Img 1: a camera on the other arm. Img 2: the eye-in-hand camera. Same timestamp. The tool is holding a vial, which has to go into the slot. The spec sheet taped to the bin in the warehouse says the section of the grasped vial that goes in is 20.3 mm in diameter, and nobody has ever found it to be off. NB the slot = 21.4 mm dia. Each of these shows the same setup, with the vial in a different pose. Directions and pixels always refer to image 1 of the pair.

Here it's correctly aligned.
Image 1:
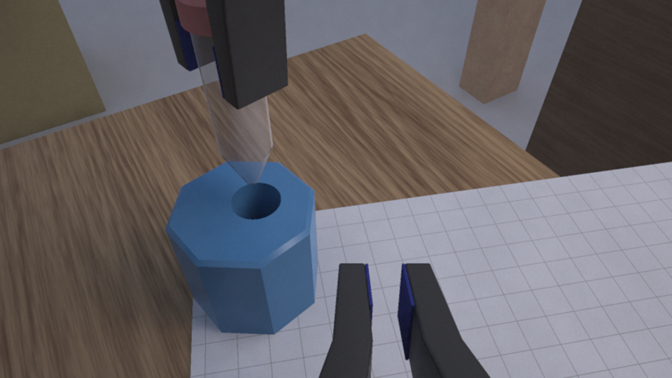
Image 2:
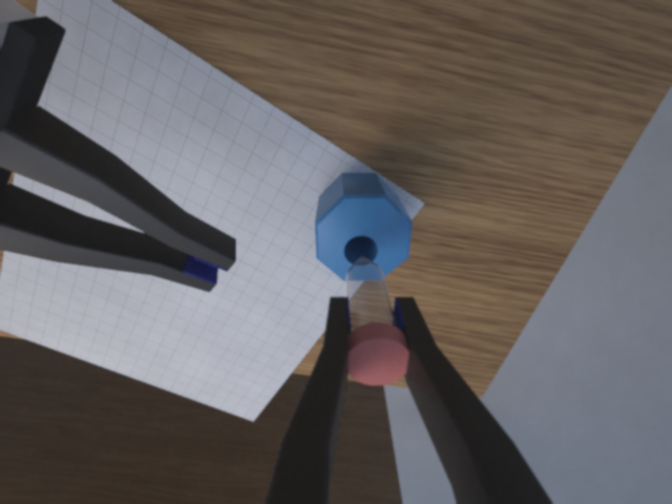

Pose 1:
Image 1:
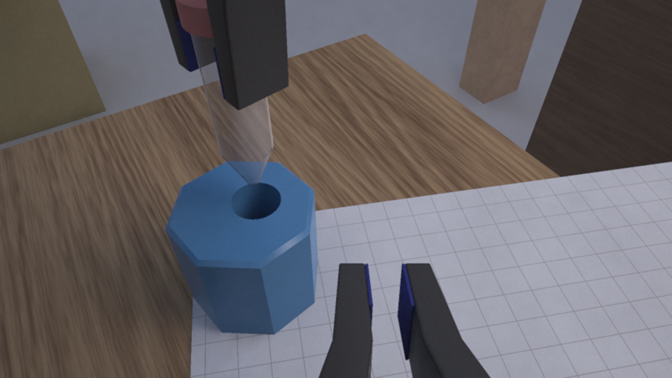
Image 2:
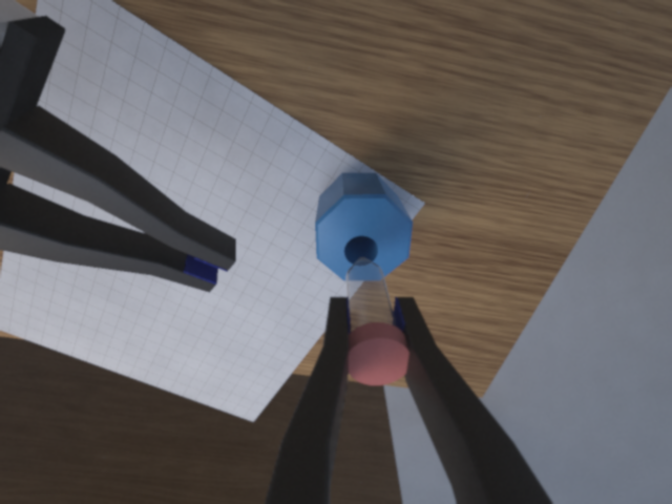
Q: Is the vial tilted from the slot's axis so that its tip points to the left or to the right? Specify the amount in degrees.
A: 0°
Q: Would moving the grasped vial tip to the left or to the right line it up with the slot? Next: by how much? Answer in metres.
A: 0.0003 m left
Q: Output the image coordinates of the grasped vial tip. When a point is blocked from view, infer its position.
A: [253, 180]
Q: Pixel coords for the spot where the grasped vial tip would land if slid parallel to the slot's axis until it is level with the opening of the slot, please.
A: [256, 200]

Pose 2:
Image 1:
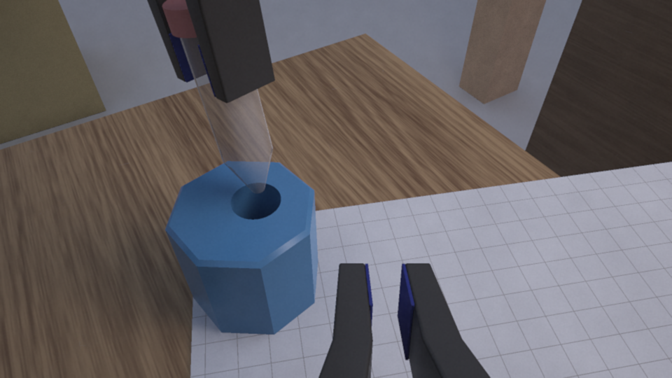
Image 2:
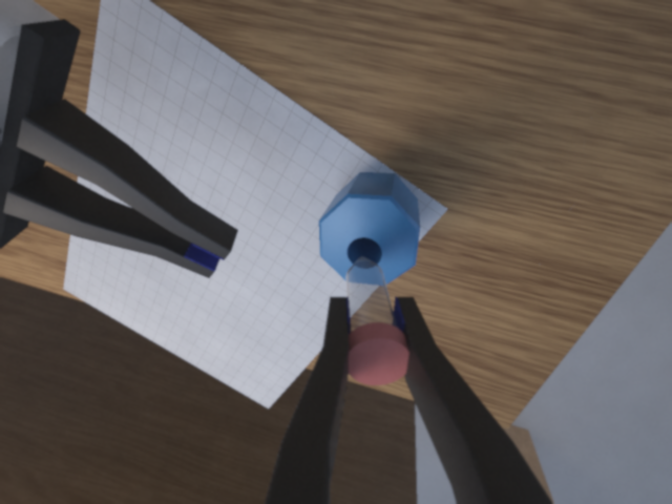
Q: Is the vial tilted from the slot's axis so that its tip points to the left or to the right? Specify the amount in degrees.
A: 6° right
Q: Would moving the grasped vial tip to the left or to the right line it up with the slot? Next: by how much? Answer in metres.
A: 0.0019 m left
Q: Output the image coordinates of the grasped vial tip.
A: [258, 189]
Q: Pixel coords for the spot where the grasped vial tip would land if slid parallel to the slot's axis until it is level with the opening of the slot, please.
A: [260, 198]

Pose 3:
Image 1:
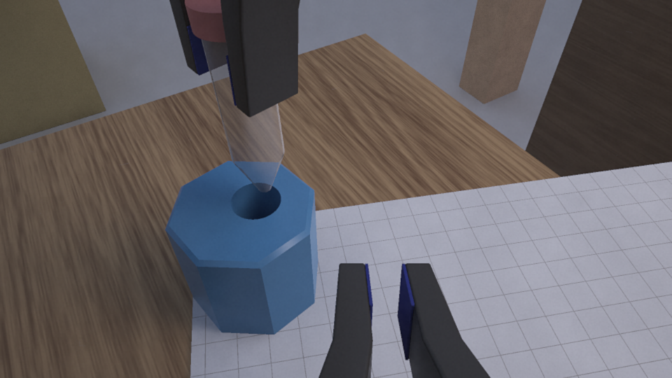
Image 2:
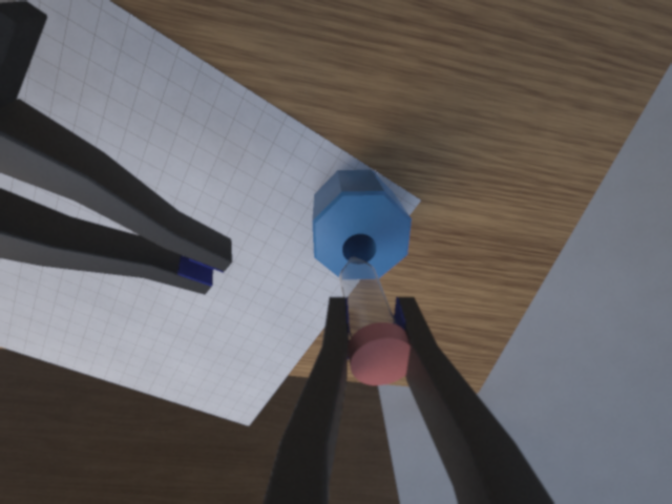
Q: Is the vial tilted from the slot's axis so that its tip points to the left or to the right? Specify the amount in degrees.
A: 1° right
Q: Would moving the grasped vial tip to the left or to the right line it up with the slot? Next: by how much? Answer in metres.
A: 0.0045 m left
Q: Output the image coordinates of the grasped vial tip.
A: [264, 187]
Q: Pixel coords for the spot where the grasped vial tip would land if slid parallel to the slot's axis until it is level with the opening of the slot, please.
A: [267, 203]

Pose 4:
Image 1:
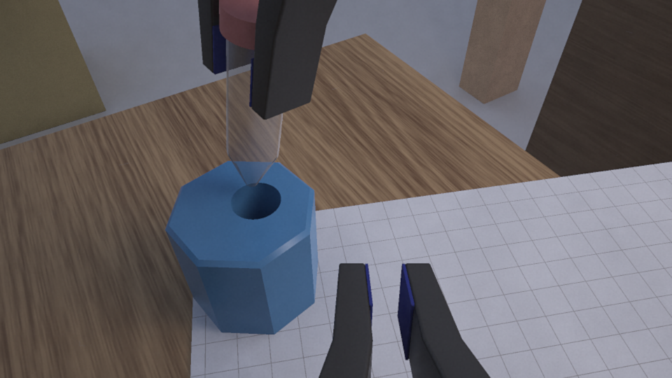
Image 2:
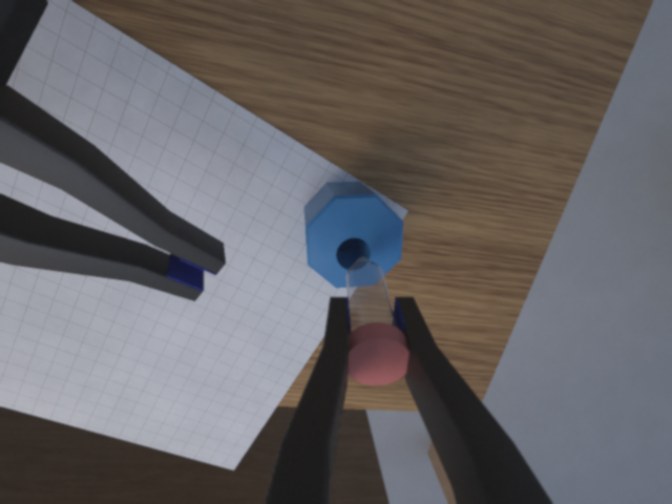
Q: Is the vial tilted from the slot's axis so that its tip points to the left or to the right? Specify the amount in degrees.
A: 9° left
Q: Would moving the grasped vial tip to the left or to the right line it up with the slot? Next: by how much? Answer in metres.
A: 0.0005 m right
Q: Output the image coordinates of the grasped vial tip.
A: [251, 182]
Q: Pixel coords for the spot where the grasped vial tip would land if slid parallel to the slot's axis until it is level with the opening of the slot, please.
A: [253, 193]

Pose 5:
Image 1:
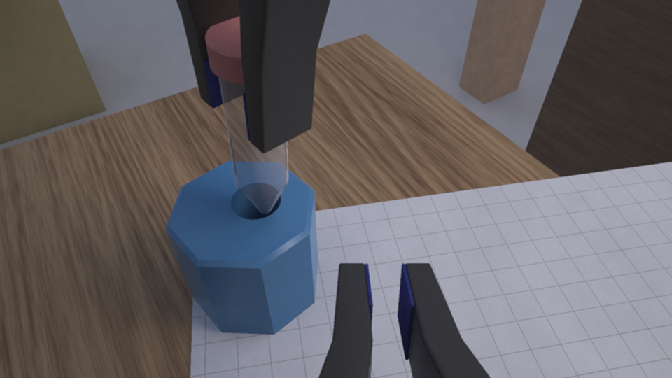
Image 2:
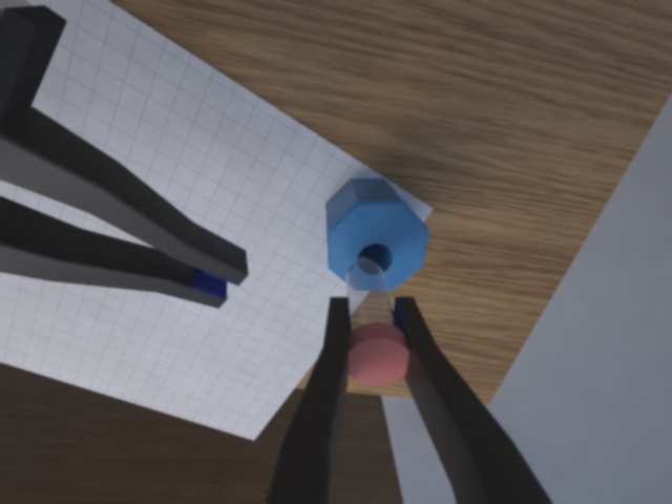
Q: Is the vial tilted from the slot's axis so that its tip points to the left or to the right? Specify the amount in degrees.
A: 2° left
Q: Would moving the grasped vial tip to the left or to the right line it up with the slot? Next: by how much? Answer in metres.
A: 0.0032 m left
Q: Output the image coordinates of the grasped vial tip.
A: [265, 208]
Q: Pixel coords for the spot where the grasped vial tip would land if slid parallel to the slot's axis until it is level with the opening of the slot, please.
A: [265, 211]
